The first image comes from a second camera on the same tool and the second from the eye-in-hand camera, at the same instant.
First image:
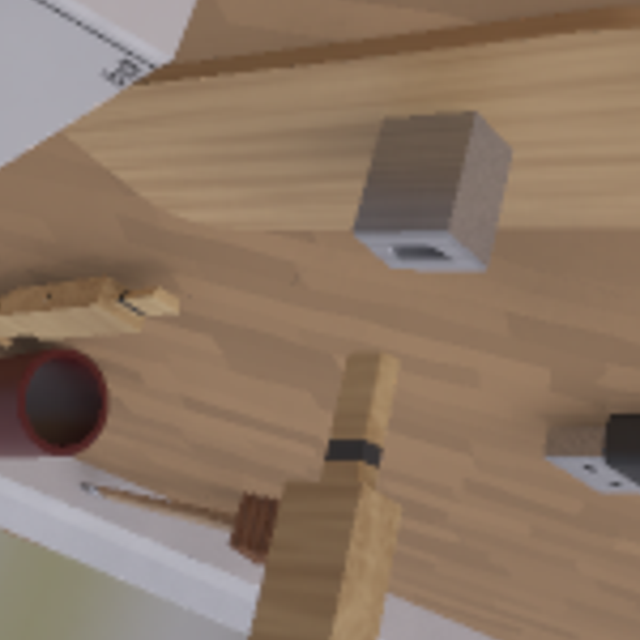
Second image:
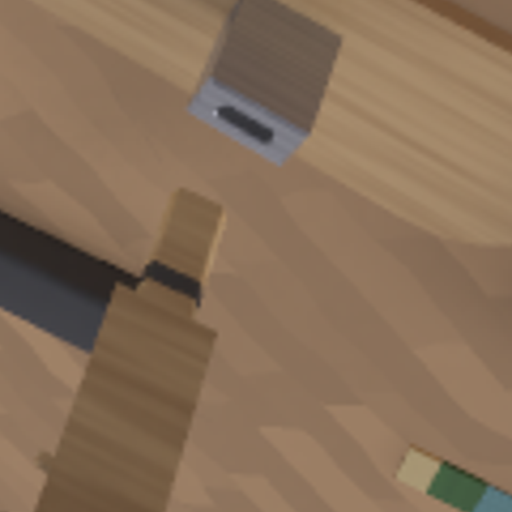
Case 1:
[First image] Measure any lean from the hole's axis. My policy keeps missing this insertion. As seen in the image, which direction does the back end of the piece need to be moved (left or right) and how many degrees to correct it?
Left, 2 degrees
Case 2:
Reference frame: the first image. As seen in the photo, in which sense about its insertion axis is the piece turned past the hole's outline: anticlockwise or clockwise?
anticlockwise
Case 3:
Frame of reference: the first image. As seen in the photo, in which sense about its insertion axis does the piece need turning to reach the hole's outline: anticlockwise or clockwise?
clockwise
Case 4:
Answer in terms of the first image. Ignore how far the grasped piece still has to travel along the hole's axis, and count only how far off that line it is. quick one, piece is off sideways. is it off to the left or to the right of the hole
to the left
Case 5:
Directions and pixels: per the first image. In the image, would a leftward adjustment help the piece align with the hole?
No
